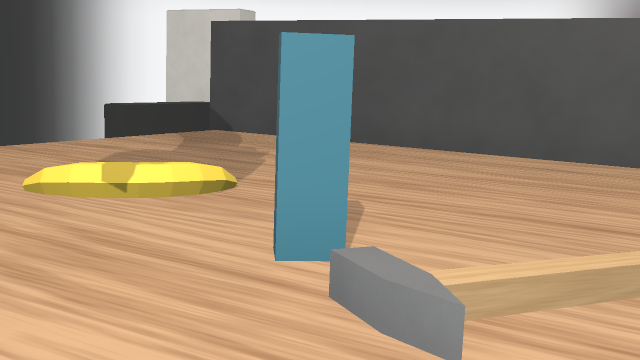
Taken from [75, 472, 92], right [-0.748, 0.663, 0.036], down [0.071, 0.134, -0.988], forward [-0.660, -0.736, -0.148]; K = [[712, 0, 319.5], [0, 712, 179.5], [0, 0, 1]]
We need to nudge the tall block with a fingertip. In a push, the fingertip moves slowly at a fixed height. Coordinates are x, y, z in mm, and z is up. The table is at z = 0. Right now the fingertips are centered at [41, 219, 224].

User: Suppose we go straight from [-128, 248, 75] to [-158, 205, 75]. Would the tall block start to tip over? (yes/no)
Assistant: yes
